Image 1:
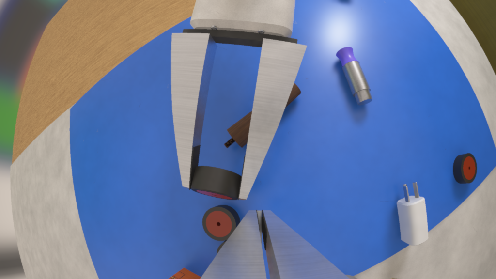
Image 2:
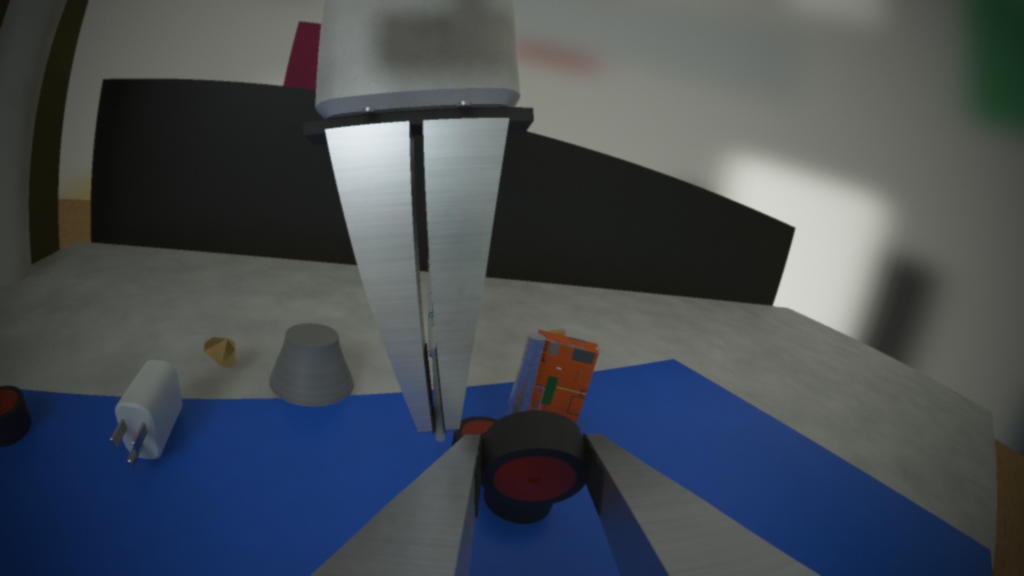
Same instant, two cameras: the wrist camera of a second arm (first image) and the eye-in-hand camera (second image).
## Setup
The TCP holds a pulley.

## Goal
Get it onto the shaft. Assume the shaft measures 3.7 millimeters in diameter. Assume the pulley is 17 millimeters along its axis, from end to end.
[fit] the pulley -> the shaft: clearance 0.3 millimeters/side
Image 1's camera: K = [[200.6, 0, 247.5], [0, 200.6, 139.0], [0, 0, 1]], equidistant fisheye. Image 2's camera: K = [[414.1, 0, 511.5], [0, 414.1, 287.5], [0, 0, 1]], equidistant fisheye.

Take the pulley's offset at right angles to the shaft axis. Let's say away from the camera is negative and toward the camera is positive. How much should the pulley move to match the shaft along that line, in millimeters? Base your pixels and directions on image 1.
-4.4 mm

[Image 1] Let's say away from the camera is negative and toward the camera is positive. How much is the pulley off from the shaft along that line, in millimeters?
+4.4 mm

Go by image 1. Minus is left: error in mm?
-34.3 mm

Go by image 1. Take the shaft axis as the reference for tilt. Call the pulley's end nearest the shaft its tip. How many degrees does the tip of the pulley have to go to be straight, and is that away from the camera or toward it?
2.6°, toward the camera

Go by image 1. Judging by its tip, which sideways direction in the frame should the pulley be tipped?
Right

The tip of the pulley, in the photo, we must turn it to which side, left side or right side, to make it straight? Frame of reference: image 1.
right

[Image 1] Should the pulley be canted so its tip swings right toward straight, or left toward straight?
Right
